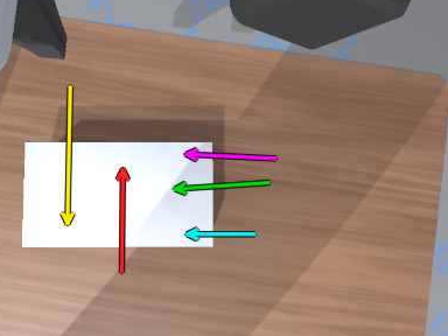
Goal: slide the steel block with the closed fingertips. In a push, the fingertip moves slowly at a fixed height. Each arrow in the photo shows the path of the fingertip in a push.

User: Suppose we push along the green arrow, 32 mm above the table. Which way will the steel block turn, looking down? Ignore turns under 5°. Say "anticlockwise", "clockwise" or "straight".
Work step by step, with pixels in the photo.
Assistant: The push goes from (268, 182) to (175, 189).
In the photo, it goes mostly left.
The center of mass is at (123, 194).
The push's line passes through the center of mass.
Pushing left, through the center of mass, slides it with almost no turn.
Answer: straight
